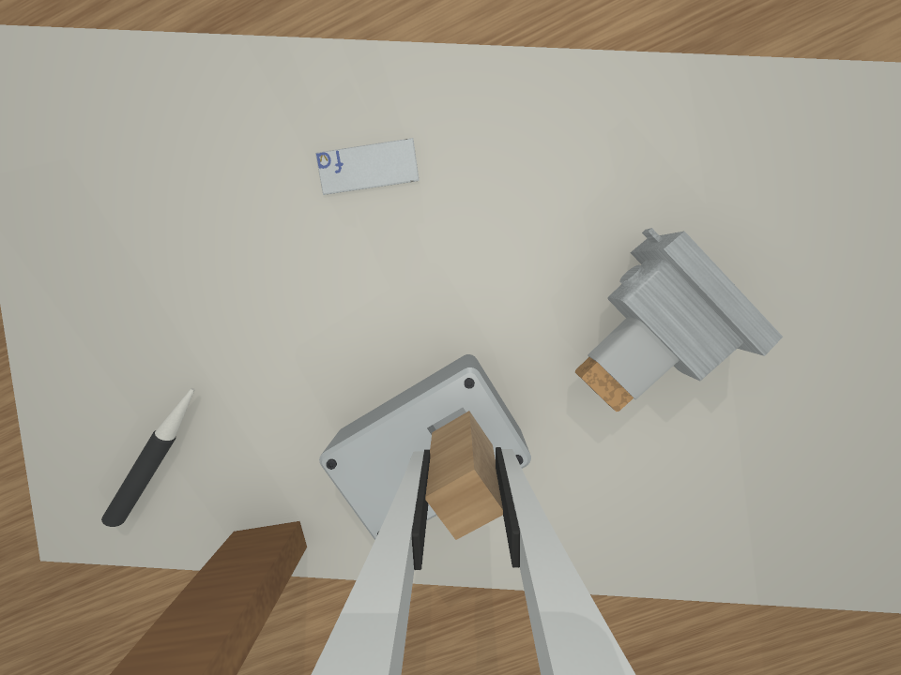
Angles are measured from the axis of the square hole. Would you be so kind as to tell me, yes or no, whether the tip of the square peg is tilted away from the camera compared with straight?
No
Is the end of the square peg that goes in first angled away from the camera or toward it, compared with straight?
toward
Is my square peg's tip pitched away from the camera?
No.
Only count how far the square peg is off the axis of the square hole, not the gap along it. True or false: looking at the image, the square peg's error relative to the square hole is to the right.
True
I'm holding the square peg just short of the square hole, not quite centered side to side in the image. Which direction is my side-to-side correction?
Leftward.
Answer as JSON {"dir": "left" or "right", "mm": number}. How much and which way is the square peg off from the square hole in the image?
{"dir": "right", "mm": 2.6}
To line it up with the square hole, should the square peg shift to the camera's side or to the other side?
the other side
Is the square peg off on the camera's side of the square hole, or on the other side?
the camera's side
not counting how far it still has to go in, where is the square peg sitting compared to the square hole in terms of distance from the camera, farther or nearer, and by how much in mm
nearer, 2.2 mm
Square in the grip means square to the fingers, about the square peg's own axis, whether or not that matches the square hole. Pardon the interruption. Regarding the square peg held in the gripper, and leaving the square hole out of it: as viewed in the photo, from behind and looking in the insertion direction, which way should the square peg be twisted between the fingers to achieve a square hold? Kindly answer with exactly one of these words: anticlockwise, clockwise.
clockwise
